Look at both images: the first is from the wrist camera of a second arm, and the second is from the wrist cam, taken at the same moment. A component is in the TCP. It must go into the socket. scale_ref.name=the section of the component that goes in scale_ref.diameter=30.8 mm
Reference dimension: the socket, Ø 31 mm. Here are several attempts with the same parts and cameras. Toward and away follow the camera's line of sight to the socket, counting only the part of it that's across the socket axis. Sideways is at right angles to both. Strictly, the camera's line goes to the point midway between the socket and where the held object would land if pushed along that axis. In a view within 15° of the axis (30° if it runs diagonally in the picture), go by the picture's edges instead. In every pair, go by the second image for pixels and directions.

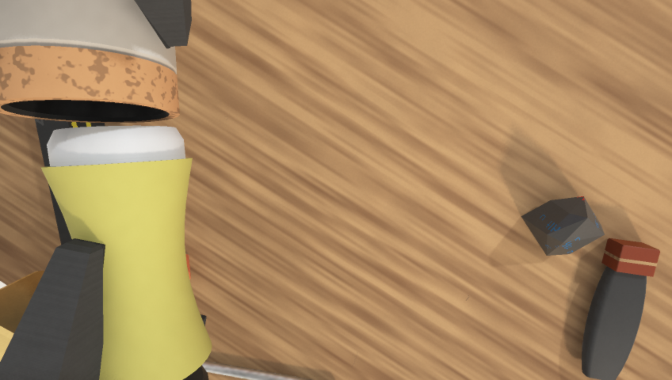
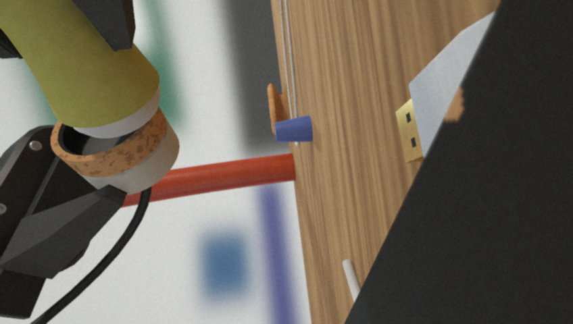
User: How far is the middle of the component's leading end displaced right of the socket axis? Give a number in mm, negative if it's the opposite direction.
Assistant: 6.6
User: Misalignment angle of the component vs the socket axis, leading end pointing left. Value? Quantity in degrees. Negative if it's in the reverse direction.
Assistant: 3
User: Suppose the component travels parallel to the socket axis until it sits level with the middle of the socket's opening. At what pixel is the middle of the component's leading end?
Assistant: [125, 115]
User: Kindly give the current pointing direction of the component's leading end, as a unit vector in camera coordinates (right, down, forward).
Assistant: [0.07, 0.60, 0.80]

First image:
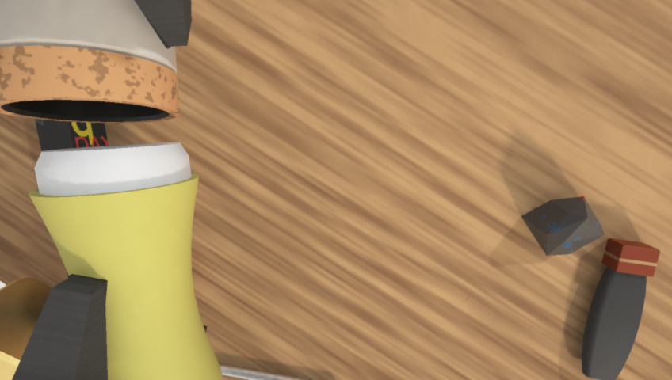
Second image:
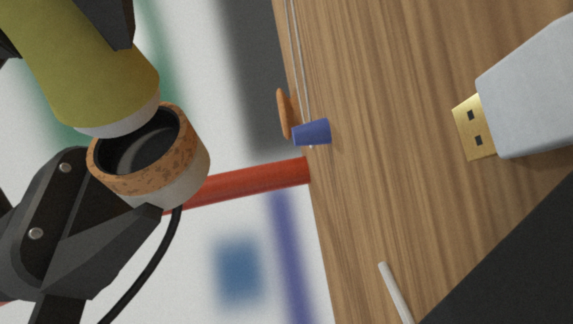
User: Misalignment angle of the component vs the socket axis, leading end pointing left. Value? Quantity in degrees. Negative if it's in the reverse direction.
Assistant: 5
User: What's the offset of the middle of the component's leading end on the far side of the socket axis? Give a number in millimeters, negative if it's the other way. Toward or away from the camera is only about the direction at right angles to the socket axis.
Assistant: 6.8
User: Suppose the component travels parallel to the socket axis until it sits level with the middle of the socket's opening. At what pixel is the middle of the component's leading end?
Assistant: [134, 125]
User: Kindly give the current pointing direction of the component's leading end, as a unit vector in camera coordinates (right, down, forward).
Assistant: [0.07, 0.60, 0.80]

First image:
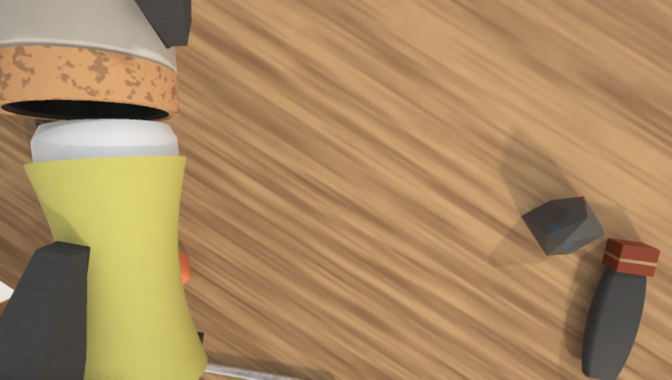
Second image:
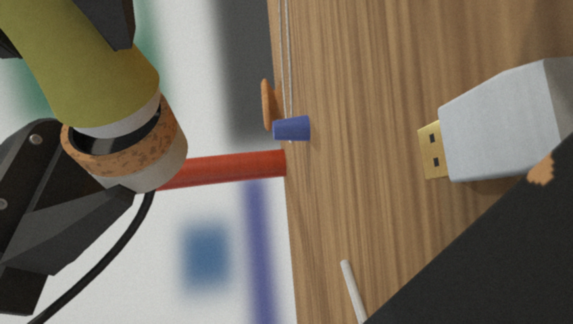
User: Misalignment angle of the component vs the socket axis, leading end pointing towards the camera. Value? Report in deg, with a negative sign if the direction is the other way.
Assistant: 2
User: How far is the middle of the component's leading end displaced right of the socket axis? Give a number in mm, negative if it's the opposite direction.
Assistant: 3.3
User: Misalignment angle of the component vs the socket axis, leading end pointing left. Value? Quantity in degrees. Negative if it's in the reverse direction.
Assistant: 1
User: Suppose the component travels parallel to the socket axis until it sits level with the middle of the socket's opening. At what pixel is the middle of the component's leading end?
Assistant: [124, 115]
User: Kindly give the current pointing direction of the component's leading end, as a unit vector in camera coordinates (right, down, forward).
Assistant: [0.07, 0.60, 0.80]

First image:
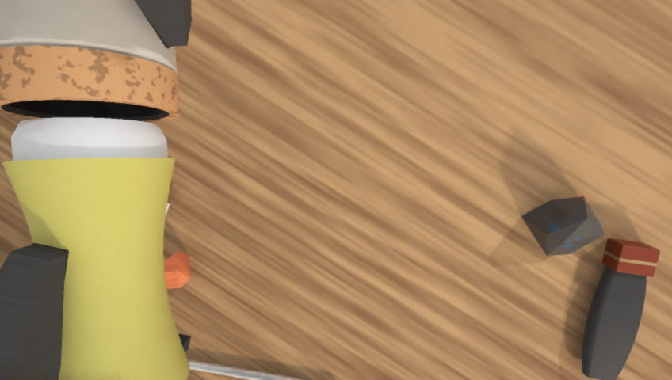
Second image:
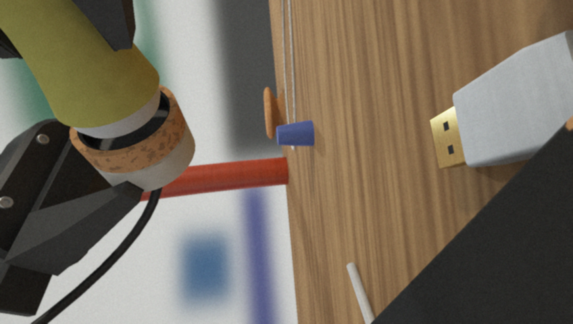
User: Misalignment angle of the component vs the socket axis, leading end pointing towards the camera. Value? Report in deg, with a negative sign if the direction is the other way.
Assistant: 0
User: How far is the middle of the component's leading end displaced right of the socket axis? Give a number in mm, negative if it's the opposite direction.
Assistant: 0.0
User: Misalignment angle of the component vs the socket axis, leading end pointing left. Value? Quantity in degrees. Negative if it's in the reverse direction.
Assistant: 0
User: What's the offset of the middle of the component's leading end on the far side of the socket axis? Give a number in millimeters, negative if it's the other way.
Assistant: 0.0
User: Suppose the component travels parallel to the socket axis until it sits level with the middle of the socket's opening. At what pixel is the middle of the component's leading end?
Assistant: [124, 115]
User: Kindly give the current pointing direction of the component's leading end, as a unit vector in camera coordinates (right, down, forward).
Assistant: [0.07, 0.60, 0.80]
